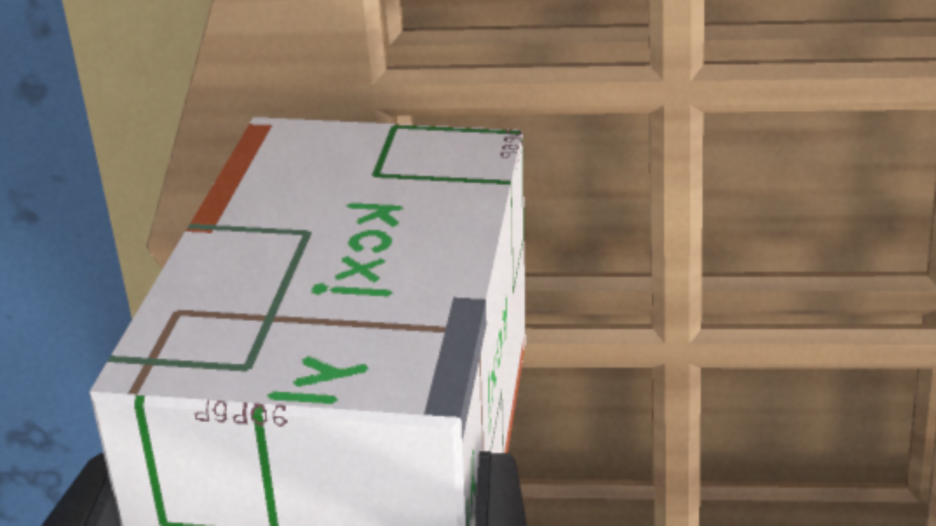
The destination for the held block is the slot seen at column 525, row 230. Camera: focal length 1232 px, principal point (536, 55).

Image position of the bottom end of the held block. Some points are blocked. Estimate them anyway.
(395, 232)
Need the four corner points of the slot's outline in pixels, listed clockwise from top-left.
(389, 120), (650, 117), (652, 334), (412, 333)
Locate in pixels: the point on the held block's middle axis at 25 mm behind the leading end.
(358, 341)
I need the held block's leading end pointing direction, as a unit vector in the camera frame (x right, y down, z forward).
[0.10, -0.47, 0.88]
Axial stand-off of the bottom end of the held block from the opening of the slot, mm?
10.0 mm
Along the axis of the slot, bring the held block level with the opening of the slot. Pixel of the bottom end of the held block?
(406, 198)
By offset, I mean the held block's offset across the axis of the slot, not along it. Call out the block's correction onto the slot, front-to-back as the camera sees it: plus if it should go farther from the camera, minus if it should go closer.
+1.2 mm
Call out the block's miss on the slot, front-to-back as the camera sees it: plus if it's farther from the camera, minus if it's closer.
-1.2 mm
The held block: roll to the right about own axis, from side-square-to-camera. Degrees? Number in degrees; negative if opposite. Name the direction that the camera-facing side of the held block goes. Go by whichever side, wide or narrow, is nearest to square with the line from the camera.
-19
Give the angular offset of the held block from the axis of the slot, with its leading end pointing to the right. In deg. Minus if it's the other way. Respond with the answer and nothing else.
+1
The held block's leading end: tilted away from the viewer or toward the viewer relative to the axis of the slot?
Toward
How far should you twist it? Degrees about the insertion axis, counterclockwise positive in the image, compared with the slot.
+3
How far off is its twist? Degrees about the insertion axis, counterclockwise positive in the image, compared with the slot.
-3
